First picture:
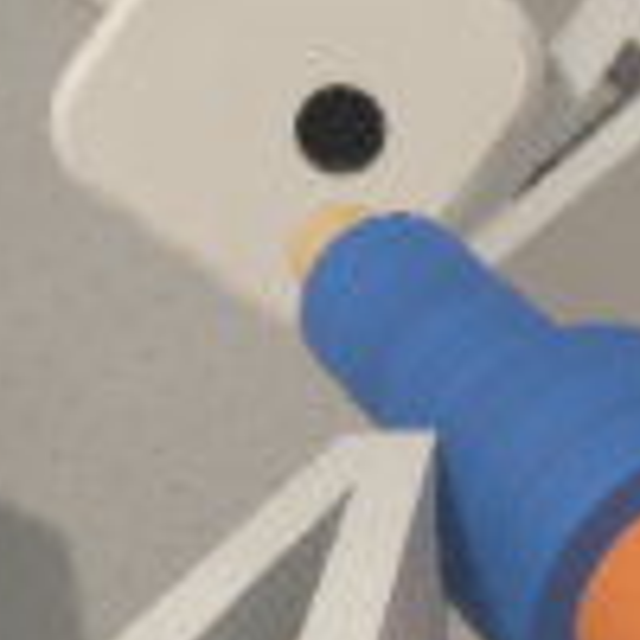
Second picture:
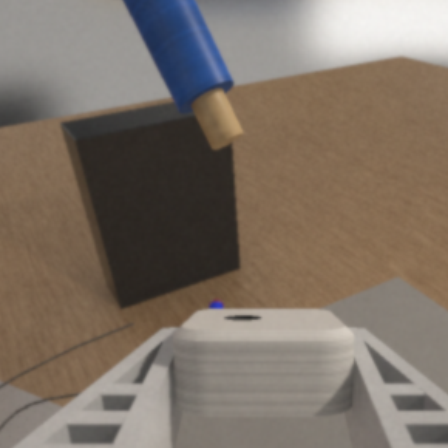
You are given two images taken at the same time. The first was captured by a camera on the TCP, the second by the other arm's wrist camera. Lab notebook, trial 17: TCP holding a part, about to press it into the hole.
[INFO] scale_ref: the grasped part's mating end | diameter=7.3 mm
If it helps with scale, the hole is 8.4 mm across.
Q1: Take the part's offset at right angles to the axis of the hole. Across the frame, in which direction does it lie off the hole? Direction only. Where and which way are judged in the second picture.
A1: left
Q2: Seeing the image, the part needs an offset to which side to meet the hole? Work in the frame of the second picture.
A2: The right
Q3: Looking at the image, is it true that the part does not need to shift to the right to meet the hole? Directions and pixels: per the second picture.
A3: No
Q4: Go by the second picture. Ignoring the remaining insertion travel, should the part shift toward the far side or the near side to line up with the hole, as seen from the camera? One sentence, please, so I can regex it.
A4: It should shift toward the near side.
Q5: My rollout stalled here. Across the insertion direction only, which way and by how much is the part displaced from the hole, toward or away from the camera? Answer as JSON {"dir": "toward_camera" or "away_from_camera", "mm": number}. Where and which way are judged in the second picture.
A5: {"dir": "away_from_camera", "mm": 2.5}
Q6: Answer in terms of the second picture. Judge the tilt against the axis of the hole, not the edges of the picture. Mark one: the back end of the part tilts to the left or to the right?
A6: left
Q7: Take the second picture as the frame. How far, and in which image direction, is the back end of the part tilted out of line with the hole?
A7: 27° to the left
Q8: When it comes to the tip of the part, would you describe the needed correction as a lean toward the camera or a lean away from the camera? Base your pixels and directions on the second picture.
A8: Toward
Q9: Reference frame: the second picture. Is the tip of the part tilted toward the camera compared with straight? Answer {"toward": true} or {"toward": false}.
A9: {"toward": false}
